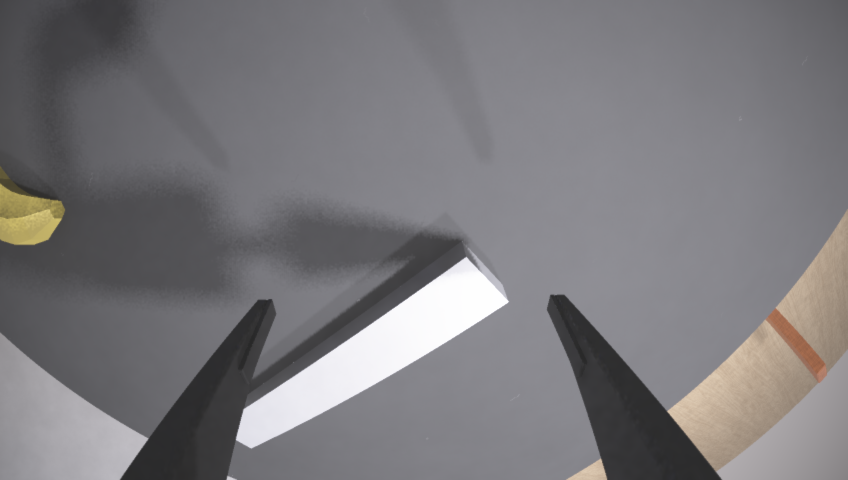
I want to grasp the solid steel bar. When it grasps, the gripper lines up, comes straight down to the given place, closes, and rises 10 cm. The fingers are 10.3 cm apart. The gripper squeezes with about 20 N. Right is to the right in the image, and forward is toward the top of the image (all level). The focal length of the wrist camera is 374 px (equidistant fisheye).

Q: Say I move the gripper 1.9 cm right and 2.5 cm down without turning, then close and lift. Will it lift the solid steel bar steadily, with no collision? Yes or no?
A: No

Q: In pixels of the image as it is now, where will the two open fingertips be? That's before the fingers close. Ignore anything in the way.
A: (333, 269) and (569, 264)

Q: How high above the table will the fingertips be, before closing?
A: 1.6 cm
